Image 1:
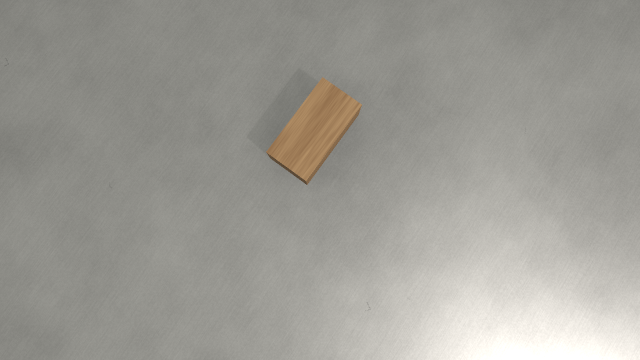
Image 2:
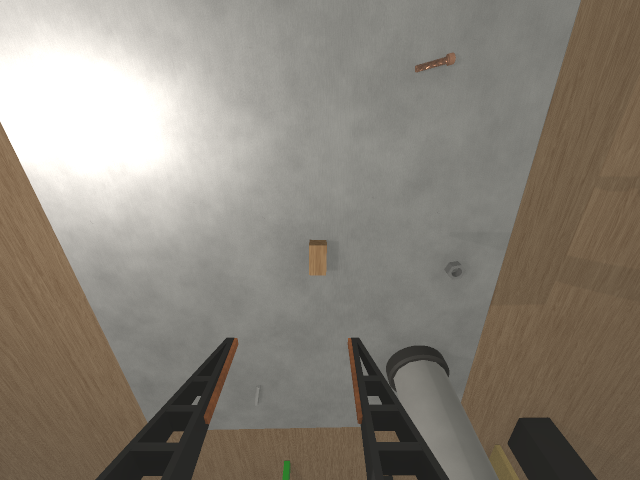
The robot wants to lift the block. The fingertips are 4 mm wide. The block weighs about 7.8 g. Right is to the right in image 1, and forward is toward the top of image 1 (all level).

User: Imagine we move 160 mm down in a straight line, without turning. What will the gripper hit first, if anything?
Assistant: Nothing
